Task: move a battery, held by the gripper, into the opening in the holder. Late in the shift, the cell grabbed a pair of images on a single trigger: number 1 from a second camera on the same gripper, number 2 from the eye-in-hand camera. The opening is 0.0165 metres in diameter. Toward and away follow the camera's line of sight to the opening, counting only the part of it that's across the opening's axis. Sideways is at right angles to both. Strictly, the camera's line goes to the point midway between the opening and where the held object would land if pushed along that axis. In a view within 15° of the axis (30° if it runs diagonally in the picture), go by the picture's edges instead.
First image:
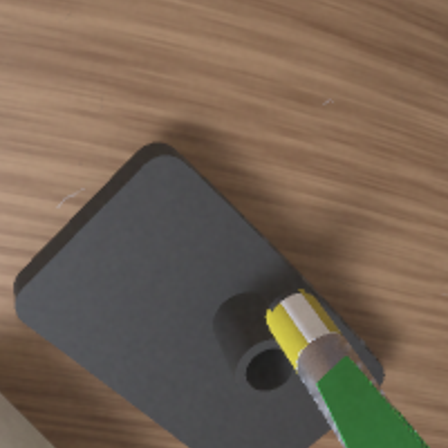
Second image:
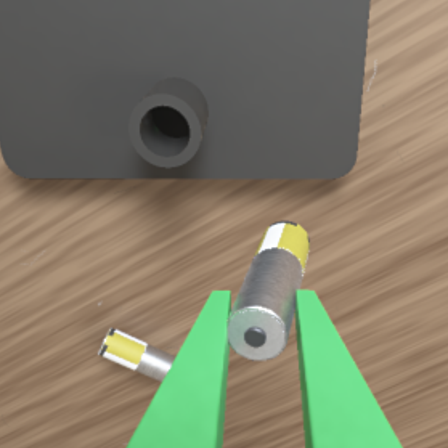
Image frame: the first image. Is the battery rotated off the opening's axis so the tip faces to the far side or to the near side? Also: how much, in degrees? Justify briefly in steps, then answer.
Tip at (290, 310)
20 mm back along its center line: (324, 360)
If it were straight, that would be at (317, 353)
The difference has a component of 10.6 px to the far side
At about 3.24 px/mm, that's 10.6 / 3.24 = 3.3 mm
Its rear end leans asin(3.3 / 20) = 9° that way, so its tip points to the near side
=> Near side, 9°

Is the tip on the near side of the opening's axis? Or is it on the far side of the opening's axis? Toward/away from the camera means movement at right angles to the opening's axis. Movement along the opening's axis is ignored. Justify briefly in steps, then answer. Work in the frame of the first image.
The first image: tip at (290, 310), opening at (269, 370)
The second image: tip at (285, 243), opening at (165, 131)
Let g be the gap along the axis, d the offset away from the first image's camera, and s the offset to the right in the first image
s ≈ 13.7 mm
In the first image it looks -10.6 mm out along the axis: 0.63 g + 0.77 d - 0.03 s = -10.6
In the second image it looks 44.9 mm across the axis (right is positive): -0.94 d + 0.35 s = 44.9
Solving: g = 36.0 mm, d = -42.7 mm
=> Near side
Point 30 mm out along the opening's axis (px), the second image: (149, 158)
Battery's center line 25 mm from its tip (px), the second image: (272, 282)
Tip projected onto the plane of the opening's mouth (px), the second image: (282, 199)
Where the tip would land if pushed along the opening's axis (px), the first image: (249, 249)

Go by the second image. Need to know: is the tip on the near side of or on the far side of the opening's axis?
Far side
